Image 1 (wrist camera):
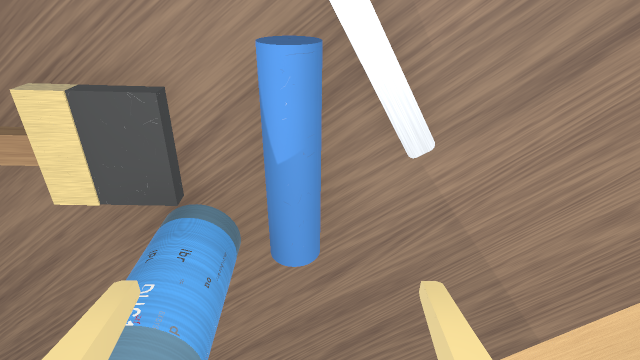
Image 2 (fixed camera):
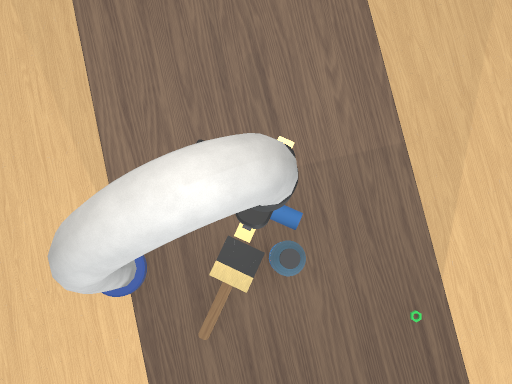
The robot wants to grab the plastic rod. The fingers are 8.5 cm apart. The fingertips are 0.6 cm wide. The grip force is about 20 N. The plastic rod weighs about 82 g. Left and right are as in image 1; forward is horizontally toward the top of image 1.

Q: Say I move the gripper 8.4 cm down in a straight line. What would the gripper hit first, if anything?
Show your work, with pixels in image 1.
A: Path of the gripper's tip: (280, 286) to (294, 163)
Height above the table: 11.1 cm to 2.7 cm
Nothing is in the way.
Answer: Nothing
